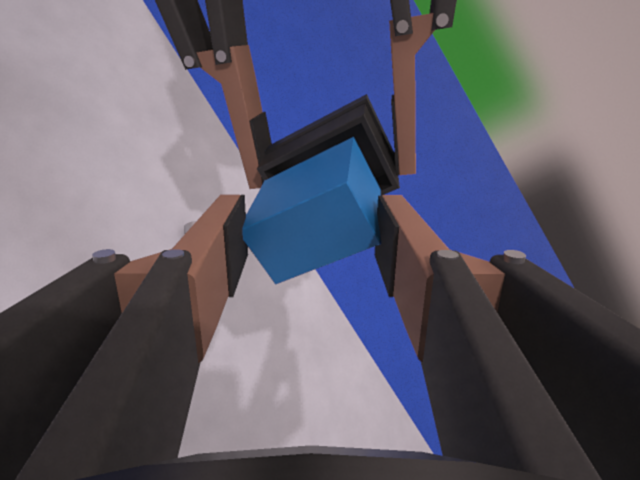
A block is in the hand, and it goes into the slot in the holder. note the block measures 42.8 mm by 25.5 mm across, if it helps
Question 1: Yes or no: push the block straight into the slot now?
Yes. It's lined up and straight, so guide it straight in.

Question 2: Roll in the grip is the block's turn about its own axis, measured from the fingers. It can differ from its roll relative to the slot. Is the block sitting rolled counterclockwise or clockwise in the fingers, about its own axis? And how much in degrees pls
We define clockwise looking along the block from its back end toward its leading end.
30° counterclockwise
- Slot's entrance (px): (327, 178)
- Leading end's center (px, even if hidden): (322, 184)
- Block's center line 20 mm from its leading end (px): (316, 205)
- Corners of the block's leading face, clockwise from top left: (266, 180), (353, 138), (378, 188), (294, 225)
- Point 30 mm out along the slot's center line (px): (320, 209)
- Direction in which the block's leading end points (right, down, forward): [0.11, -0.53, 0.84]
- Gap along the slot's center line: 12 mm
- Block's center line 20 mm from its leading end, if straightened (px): (316, 205)
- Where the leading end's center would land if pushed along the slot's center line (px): (324, 174)
